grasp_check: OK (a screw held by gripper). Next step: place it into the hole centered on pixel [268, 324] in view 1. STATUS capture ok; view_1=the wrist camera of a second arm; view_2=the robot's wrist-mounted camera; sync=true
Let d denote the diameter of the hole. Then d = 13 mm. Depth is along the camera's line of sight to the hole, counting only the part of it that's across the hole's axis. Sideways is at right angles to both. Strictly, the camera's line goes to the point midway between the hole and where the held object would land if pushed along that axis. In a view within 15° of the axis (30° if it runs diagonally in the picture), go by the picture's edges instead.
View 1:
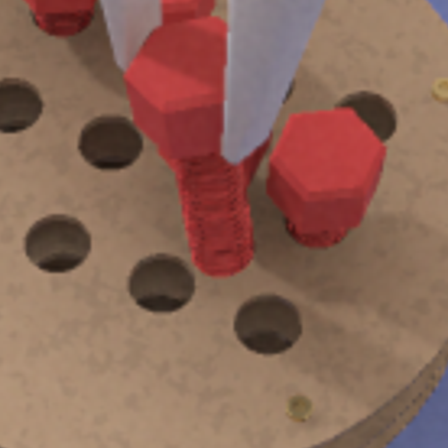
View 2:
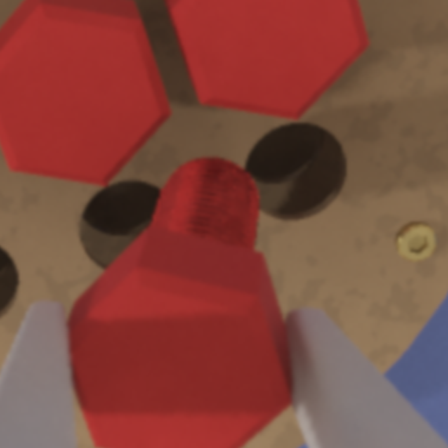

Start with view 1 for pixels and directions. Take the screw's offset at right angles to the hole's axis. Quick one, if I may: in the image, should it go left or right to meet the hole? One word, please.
right
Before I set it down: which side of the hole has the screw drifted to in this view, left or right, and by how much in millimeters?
Left, 9.5 millimeters
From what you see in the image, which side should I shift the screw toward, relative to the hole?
The right
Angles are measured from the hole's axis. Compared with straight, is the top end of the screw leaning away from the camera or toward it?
Away
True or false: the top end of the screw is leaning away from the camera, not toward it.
True
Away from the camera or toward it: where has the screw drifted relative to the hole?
Away from it
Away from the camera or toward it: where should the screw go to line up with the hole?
Toward it
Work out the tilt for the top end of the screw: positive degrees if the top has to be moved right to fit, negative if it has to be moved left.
+9°
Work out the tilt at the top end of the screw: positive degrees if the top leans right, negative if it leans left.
-9°
